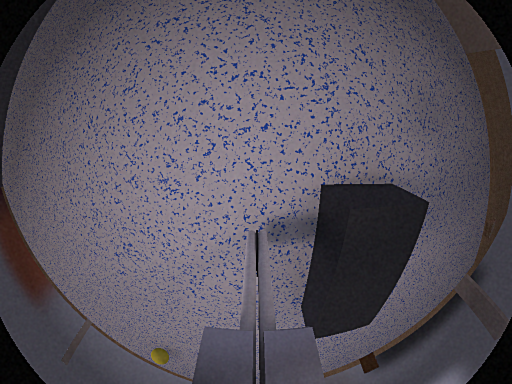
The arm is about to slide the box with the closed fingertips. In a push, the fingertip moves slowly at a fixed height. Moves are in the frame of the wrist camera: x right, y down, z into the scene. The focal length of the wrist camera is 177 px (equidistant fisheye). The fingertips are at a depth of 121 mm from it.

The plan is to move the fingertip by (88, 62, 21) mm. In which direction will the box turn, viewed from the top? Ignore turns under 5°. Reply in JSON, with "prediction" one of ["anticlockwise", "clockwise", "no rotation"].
{"prediction": "anticlockwise"}

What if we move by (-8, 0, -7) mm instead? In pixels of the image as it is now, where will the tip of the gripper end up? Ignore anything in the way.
(244, 246)

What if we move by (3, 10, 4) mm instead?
(260, 254)
